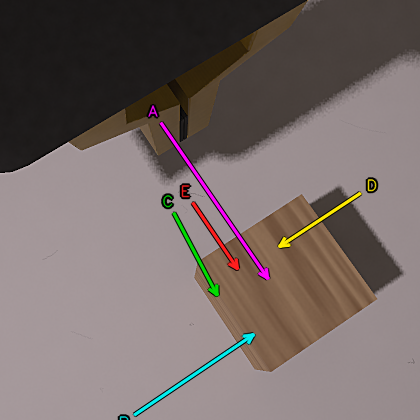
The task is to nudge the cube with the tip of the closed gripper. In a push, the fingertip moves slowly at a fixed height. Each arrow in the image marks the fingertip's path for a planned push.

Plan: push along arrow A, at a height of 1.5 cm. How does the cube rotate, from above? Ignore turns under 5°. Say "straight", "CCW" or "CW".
straight
